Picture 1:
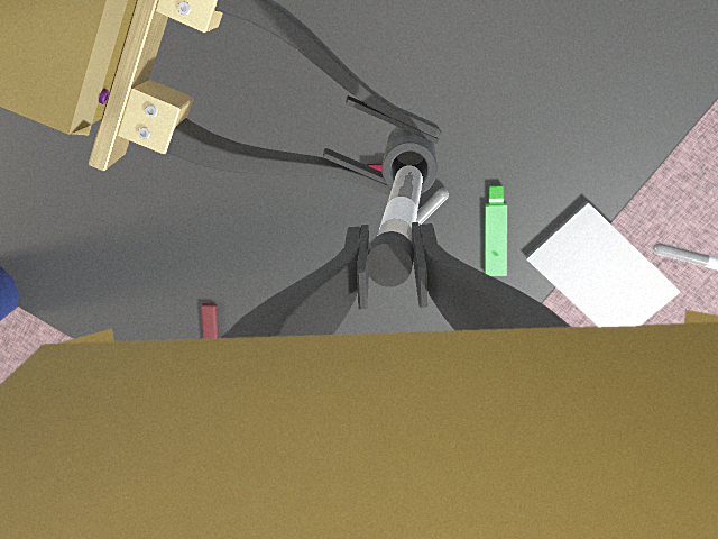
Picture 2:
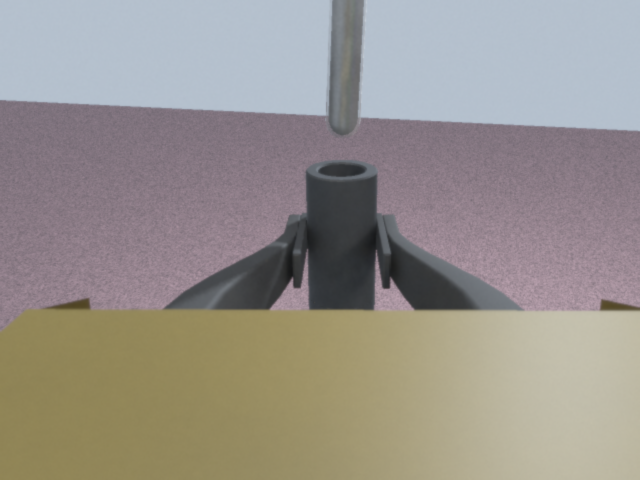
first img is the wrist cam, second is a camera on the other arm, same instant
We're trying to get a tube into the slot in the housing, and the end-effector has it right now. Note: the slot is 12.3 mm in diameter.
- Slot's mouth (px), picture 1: (409, 169)
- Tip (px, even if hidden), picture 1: (409, 176)
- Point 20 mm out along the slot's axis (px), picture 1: (408, 183)
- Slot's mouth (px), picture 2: (341, 169)
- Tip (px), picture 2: (342, 137)
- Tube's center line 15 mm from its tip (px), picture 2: (344, 77)
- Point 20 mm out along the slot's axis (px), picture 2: (341, 91)
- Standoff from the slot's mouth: 8 mm
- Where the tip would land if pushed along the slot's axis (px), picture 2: (342, 168)
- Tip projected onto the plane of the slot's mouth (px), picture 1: (409, 170)
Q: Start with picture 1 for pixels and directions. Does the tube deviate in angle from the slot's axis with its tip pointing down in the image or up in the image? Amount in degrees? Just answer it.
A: 1.5 degrees up
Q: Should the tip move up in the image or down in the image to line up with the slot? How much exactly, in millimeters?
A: 0 mm
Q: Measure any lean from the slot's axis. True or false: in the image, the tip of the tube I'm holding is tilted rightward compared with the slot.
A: True
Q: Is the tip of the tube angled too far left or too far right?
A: Too far right
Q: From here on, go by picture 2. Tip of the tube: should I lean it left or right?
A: Right.
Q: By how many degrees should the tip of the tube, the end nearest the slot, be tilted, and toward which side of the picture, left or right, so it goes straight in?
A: 2.4° to the right
